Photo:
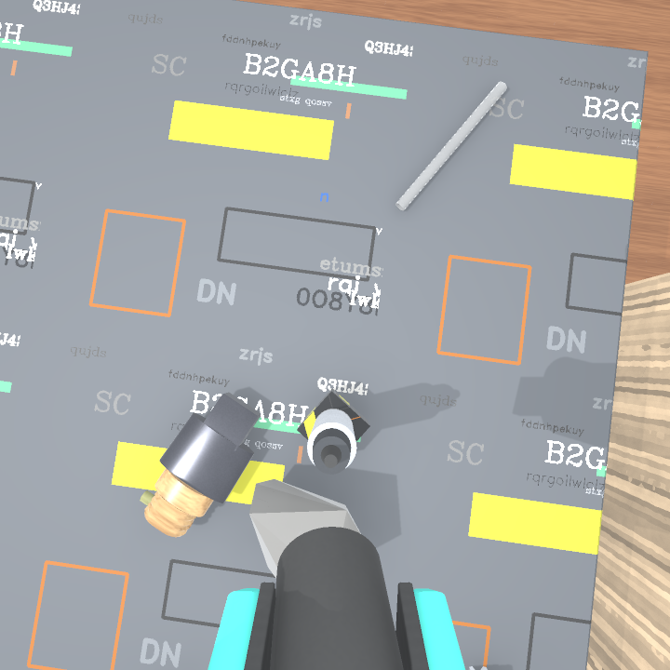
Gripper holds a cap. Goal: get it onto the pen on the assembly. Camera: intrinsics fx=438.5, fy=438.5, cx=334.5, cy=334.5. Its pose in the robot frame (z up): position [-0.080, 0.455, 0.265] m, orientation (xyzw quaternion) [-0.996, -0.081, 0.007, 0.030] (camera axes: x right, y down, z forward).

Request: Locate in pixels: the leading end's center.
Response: (329, 568)

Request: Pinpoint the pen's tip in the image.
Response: (330, 461)

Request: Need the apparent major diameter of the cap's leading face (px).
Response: 103

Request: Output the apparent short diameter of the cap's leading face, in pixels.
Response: 82

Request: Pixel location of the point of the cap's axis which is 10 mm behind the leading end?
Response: (332, 621)

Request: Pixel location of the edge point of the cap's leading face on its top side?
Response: (330, 525)

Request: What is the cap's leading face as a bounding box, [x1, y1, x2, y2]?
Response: [277, 525, 380, 608]

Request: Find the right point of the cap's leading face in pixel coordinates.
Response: (380, 565)

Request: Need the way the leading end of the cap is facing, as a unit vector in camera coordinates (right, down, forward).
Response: [-0.07, -0.29, 0.95]

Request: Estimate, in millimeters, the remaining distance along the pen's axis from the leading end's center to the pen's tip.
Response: Unclear when looking along the axis: about 59 to 75 mm. A look from the side would help.

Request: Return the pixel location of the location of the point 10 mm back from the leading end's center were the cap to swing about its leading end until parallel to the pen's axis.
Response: (327, 599)

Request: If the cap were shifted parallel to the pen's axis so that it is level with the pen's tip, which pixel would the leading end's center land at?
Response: (334, 467)

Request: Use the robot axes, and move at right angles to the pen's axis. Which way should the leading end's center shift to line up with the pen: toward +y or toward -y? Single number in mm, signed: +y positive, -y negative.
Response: 2

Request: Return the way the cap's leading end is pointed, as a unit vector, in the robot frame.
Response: [-0.13, 0.33, -0.93]

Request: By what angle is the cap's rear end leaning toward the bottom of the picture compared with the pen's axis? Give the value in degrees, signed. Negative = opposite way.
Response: 21

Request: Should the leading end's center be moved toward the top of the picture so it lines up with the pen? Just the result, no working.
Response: Yes

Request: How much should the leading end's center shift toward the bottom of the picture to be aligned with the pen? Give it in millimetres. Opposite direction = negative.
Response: -2
